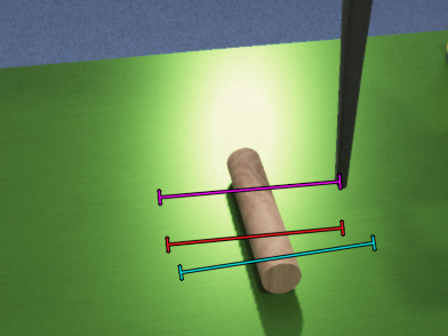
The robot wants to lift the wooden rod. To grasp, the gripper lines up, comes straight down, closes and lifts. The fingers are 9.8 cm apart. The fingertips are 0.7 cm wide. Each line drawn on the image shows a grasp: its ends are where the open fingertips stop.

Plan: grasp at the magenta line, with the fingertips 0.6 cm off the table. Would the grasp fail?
No.
